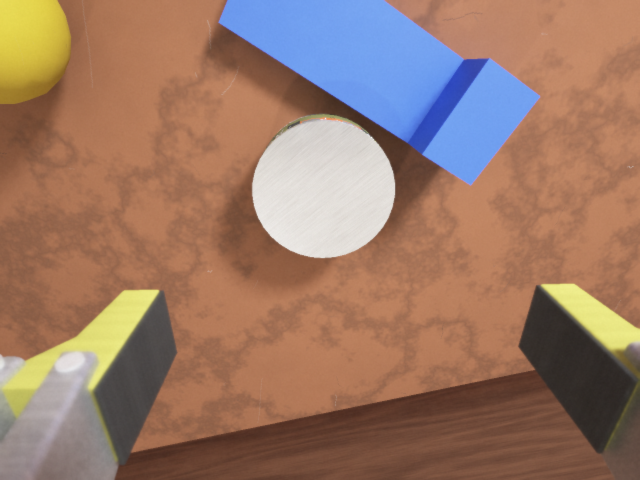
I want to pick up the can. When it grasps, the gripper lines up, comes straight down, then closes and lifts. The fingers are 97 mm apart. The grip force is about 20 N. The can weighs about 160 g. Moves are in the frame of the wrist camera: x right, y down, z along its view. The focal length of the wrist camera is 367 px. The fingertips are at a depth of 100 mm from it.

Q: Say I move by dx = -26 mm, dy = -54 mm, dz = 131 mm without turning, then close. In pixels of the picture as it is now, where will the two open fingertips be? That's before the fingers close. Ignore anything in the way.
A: (215, 188) and (369, 187)

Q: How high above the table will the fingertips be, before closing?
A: 21 mm

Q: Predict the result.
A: A finger hits the can on the way in.

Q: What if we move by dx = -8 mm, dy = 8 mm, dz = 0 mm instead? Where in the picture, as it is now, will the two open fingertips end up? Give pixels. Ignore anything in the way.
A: (142, 353) and (498, 347)

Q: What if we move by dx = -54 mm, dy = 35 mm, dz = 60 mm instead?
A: (102, 372) and (325, 368)

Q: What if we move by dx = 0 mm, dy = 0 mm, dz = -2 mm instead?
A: (167, 324) and (530, 318)

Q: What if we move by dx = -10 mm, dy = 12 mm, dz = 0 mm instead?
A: (134, 368) and (490, 361)

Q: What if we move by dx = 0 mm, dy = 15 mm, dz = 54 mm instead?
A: (223, 329) and (454, 326)

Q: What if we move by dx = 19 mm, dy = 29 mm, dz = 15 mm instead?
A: (250, 404) and (558, 398)
